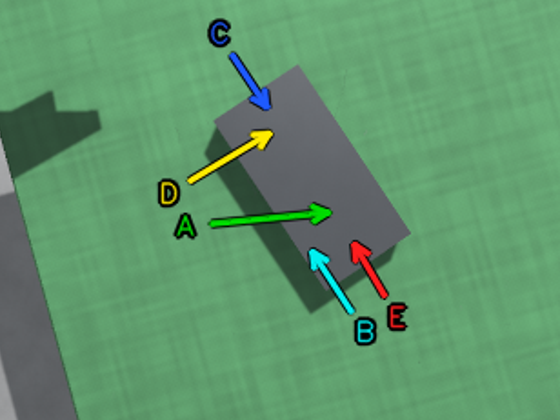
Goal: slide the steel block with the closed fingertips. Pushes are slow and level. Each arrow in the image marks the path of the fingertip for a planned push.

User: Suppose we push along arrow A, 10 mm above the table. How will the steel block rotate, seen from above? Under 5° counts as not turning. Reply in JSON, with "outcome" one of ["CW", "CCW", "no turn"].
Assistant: {"outcome": "CCW"}
